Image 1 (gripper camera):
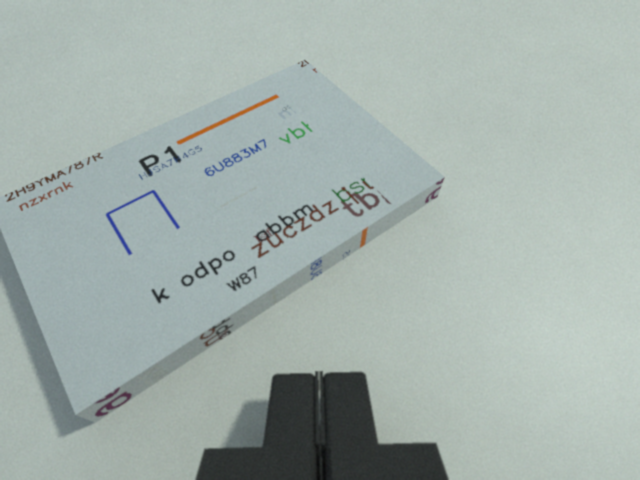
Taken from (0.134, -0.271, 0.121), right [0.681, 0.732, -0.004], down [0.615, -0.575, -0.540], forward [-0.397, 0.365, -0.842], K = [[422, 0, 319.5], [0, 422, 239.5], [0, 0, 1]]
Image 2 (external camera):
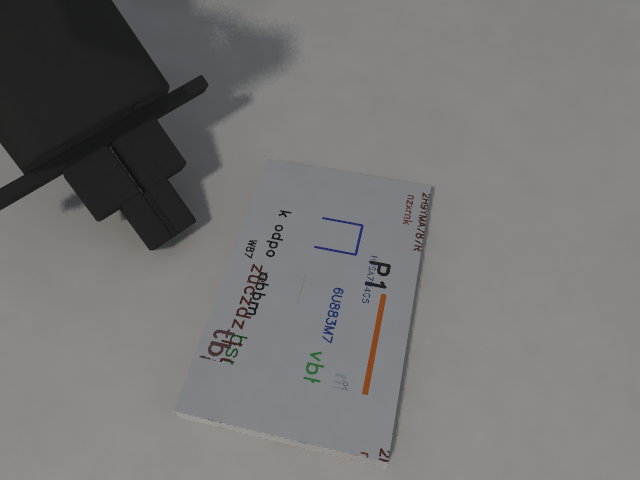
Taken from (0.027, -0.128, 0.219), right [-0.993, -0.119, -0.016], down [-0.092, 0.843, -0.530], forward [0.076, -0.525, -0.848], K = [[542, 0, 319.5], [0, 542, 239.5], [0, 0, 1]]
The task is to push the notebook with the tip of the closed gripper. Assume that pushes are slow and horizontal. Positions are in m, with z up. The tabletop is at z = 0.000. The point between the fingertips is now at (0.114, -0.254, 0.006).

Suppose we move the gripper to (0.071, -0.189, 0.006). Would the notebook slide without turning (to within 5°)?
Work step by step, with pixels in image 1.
The push goes from (319, 393) to (370, 173).
In image 1, it goes mostly up.
The center of mass is at (224, 199).
The push's line passes right of the center of mass.
Pushing up, right of the center of mass, turns it counterclockwise.
Answer: No.
